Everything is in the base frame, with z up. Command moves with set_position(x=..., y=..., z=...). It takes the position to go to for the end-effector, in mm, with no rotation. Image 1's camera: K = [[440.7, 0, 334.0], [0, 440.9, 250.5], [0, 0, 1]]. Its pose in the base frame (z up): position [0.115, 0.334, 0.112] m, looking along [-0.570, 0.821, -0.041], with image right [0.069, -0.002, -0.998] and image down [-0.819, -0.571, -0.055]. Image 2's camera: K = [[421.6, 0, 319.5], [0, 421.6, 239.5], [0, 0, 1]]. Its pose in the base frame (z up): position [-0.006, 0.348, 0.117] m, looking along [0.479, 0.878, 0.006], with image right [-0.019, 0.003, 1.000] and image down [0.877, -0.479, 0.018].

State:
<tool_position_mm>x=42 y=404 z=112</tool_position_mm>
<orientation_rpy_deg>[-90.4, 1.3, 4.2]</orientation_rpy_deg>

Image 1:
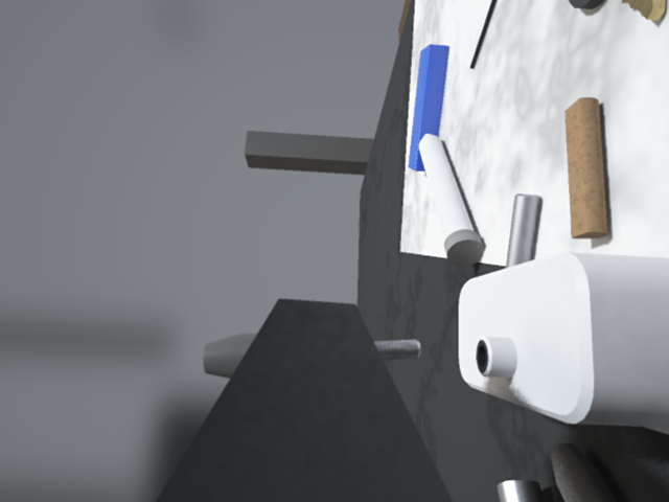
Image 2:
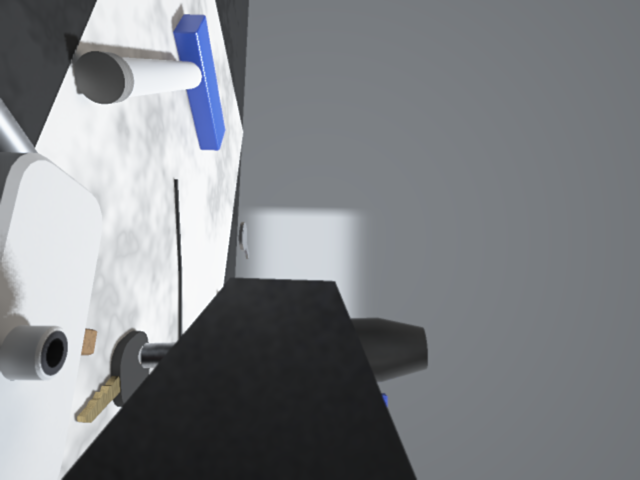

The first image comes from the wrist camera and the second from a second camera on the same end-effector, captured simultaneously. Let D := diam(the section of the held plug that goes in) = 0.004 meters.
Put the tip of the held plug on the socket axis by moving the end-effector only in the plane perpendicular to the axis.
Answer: set_position(x=41, y=403, z=112)
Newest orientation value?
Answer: [-90.4, 1.3, 4.2]
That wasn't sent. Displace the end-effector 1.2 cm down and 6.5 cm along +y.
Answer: set_position(x=42, y=469, z=100)
